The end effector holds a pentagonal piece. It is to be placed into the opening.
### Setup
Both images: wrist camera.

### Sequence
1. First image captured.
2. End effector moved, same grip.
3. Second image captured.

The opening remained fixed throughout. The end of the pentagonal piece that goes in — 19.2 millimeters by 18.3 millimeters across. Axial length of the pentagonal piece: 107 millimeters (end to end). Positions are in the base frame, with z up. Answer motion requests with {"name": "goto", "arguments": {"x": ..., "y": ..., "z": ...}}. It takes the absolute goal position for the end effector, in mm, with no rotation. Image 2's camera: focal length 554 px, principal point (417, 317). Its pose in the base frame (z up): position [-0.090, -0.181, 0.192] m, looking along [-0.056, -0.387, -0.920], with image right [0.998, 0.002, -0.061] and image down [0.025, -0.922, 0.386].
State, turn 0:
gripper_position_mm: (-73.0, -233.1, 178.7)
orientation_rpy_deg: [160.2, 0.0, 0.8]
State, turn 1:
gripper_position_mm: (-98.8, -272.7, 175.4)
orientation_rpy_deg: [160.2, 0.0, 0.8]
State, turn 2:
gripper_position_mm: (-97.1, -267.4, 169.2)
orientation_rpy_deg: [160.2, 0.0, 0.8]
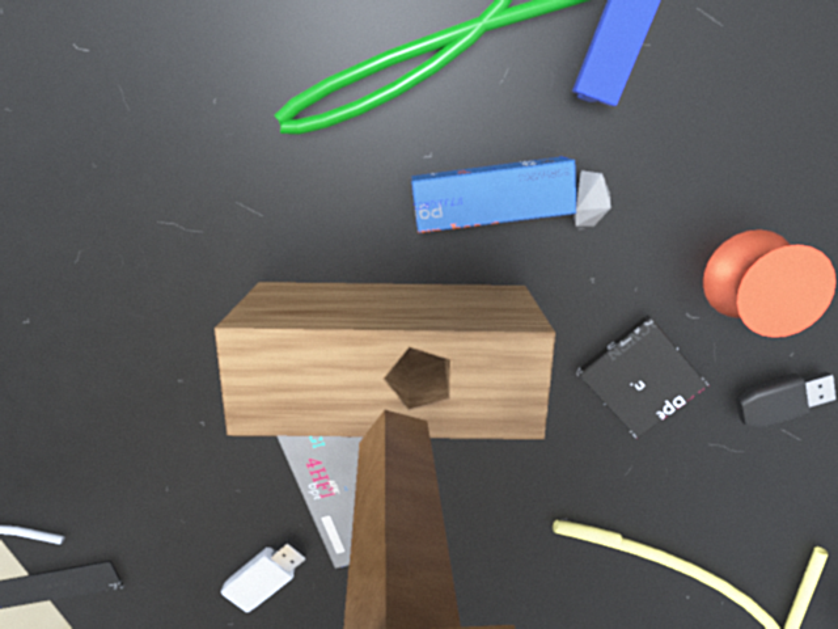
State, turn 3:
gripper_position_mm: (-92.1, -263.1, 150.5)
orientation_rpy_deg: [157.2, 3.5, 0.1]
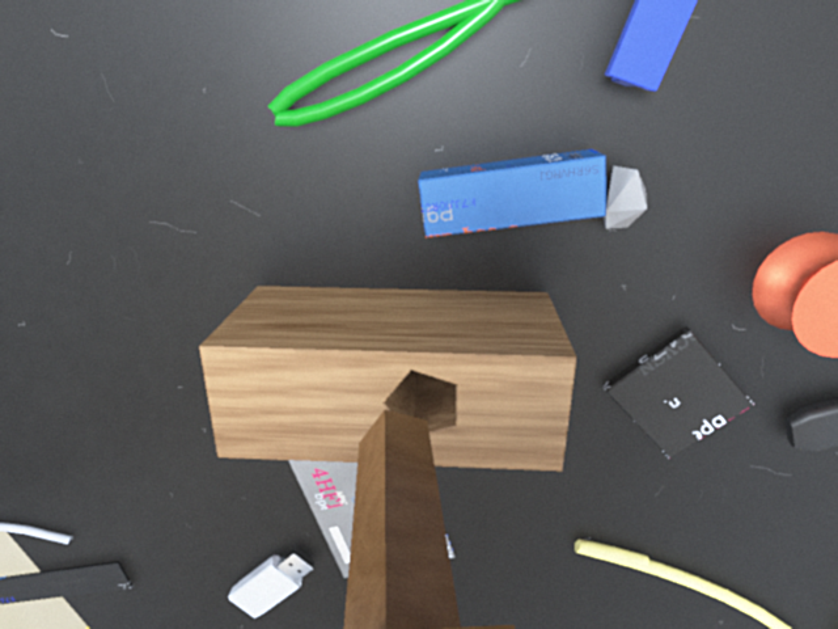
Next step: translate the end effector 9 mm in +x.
{"name": "goto", "arguments": {"x": -83.1, "y": -263.1, "z": 150.5}}
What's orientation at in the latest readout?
[157.2, 3.5, 0.1]
